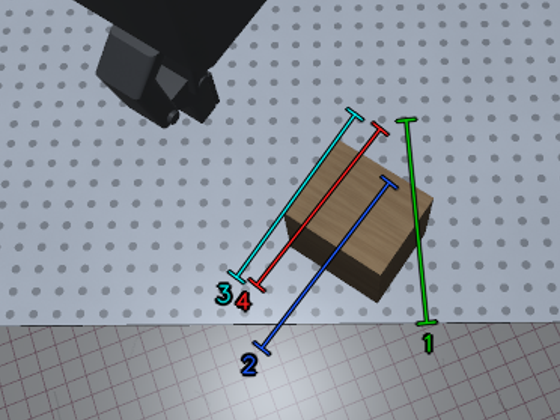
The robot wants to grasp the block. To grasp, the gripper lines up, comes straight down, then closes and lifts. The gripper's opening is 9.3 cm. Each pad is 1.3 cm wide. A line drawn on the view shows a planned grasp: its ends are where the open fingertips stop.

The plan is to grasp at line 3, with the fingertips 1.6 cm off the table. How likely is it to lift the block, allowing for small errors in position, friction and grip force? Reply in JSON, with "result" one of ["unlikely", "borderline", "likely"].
{"result": "unlikely"}
